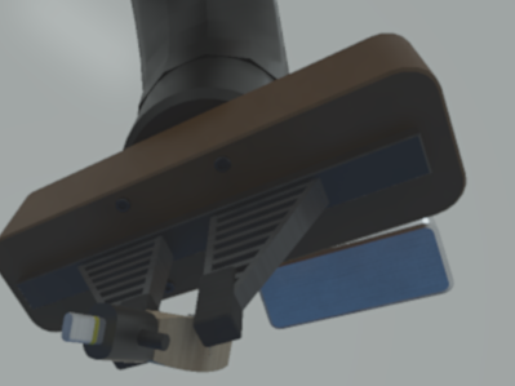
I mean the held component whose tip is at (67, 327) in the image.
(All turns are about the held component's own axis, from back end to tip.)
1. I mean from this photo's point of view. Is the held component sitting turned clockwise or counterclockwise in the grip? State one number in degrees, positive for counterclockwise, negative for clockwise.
-25.1
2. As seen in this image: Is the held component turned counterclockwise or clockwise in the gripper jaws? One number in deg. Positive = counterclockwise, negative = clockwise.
-25.1
